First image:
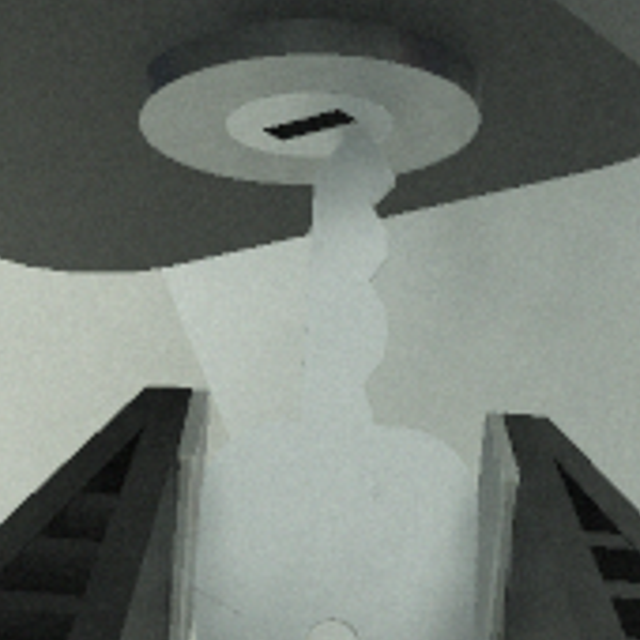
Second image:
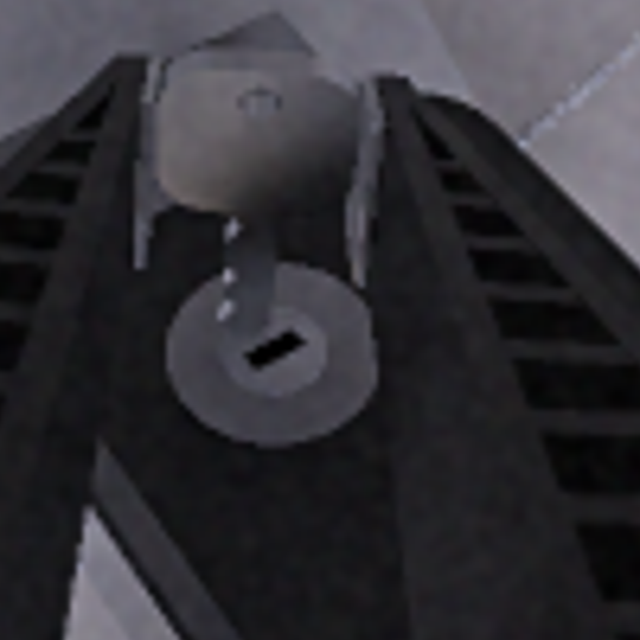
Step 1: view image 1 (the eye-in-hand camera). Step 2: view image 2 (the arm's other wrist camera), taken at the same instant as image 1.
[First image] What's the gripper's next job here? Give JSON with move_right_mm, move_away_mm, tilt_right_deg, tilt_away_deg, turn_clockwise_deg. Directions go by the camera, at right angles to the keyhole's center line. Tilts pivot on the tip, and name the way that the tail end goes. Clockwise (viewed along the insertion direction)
{"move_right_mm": -3.5, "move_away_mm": -2.7, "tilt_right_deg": 4, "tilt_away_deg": -4, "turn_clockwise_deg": -36}
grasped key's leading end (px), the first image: (358, 141)
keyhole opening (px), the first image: (309, 124)
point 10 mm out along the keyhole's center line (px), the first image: (311, 256)
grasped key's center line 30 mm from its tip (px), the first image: (337, 544)
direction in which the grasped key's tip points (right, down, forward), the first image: [0.05, -0.99, 0.14]
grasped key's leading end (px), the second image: (243, 329)
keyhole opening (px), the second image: (274, 349)
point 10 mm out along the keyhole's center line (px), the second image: (274, 300)
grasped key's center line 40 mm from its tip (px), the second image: (262, 72)
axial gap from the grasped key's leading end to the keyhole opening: 0.0003 m
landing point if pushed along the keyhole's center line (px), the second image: (243, 330)
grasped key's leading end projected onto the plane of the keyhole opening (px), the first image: (358, 137)
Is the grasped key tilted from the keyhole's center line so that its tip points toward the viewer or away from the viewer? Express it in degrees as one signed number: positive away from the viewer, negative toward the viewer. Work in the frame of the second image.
-4
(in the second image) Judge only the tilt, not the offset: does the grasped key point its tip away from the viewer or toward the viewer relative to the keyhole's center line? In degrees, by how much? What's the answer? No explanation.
toward, 4°
